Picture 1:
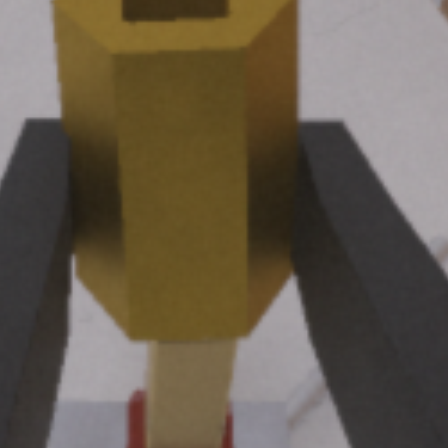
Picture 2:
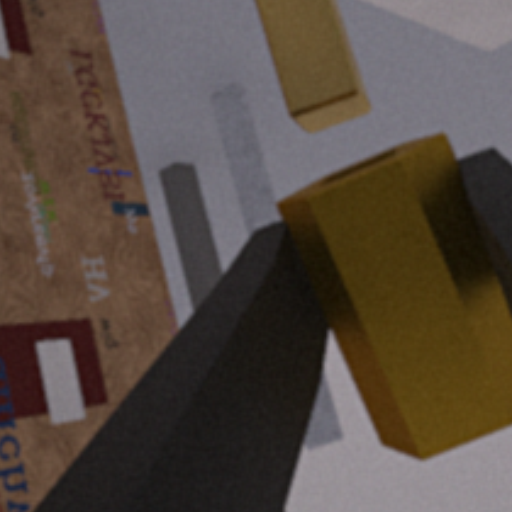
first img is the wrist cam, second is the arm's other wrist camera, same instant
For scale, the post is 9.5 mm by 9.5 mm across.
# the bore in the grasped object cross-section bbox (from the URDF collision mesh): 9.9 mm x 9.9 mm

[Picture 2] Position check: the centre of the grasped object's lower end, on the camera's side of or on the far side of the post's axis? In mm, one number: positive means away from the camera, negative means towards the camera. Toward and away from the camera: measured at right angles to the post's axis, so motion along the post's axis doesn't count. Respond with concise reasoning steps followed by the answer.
Picture 2: leading end at (359, 167), post at (332, 115)
Picture 1: leading end at (185, 275), post at (194, 300)
Let g be the gap along the axis, d the offset away from picture 2's camera, and s the offset to the right in picture 2
s ≈ 1.2 mm
In picture 2 it looks 7.1 mm out along the axis: 0.95 g + 0.32 d = 7.1
In picture 1 it looks 2.4 mm out along the axis: 0.48 g + 0.88 d = 2.4
Solving: g = 8.0 mm, d = -1.7 mm
=> -1.7
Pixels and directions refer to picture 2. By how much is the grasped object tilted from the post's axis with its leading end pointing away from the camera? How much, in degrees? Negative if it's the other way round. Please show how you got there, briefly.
If it were straight, the grasped object would be seen about 74° from end-on
It's seen about 94° from end-on
Its back end leans 94 - 74 = 20° away from the camera, so its leading end points towards the camera
=> -20
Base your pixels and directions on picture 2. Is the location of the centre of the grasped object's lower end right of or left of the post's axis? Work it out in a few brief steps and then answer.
Leading end at (359, 167), post at (332, 115)
Gap along the axis ≈ 8.1 mm
Pushed straight on, it lands at (340, 108)
Its miss has a component of 9.7 px right
Scale that way ≈ 7.81 px/mm
Offset = 9.7 / 7.81 = 1.2 mm
=> Right
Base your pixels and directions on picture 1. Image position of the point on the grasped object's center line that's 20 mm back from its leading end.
(179, 119)
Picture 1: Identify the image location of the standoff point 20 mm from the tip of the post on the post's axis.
(205, 204)
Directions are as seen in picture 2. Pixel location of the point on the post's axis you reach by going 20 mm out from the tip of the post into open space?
(378, 261)
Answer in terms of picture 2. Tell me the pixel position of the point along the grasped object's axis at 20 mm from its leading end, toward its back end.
(421, 311)
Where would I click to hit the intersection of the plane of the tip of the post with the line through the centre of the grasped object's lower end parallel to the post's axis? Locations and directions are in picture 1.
(182, 311)
